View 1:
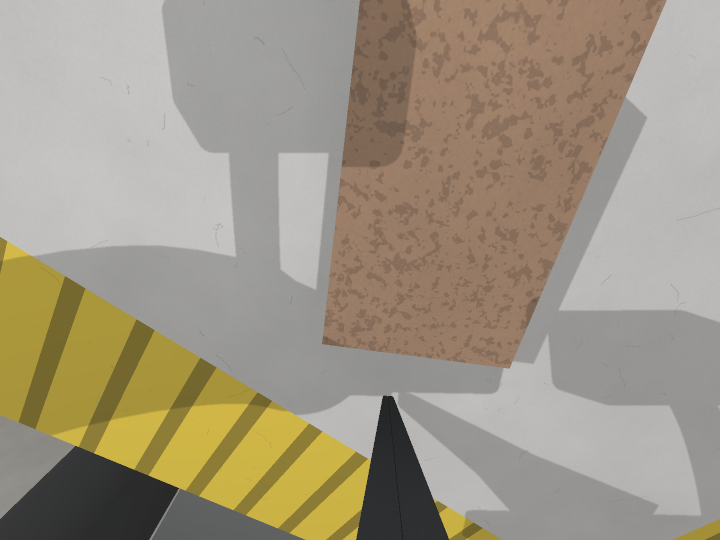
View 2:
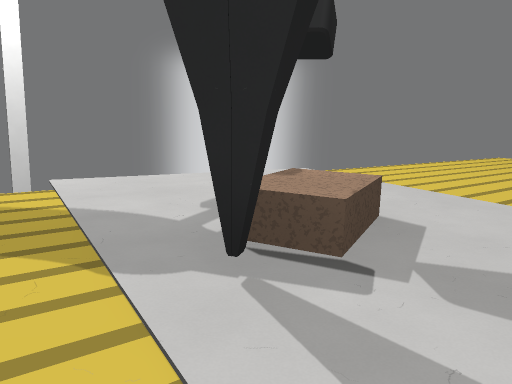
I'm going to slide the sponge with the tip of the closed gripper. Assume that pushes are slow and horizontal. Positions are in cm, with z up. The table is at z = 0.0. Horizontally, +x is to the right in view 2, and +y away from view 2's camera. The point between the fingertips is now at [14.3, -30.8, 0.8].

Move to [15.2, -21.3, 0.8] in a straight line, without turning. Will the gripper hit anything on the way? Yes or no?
Yes
